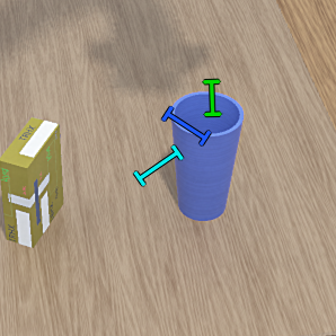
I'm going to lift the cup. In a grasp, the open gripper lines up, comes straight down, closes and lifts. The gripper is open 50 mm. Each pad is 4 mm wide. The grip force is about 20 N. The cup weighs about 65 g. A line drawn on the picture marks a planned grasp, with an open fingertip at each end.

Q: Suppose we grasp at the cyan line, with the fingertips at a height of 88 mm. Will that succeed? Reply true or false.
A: false
